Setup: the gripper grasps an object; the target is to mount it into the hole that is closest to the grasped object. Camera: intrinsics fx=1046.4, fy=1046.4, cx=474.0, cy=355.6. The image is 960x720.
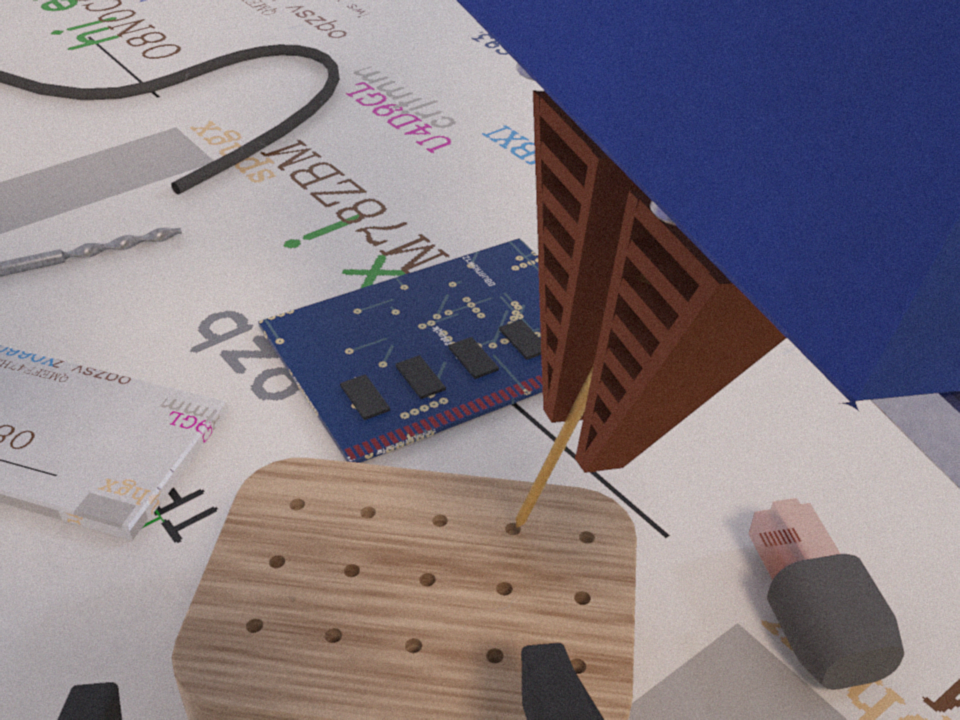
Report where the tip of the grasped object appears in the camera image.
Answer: (517, 527)
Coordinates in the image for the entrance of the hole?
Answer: (512, 528)
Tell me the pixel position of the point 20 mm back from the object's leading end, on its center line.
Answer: (547, 468)
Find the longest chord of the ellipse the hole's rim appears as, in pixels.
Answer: 16
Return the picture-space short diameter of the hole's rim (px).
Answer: 12
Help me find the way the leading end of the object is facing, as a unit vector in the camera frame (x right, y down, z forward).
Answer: [-0.20, 0.59, 0.78]
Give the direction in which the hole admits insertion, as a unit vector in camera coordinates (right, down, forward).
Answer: [-0.01, 0.76, 0.65]
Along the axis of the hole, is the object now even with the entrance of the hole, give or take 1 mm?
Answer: yes
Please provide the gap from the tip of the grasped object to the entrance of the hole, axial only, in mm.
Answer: 0.2
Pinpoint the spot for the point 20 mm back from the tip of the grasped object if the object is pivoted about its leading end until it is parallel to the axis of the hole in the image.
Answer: (521, 445)
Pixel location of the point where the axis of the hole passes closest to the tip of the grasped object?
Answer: (512, 528)
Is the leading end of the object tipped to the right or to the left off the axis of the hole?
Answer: left
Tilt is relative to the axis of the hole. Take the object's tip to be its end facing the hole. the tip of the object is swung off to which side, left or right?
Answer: left
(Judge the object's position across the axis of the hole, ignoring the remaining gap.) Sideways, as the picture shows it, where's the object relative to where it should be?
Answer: Too far right
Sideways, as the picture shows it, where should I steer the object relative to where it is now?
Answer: Further left
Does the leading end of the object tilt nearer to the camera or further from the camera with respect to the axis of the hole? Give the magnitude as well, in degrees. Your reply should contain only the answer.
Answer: 12° further
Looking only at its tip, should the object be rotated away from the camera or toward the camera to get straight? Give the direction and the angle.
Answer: Toward the camera, 12°
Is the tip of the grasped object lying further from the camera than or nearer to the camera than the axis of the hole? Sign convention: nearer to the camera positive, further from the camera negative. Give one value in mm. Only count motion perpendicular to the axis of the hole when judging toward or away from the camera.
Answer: -0.3
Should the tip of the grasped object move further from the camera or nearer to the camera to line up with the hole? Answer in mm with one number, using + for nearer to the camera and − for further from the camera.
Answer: 0.3
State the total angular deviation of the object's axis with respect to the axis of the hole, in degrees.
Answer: 17
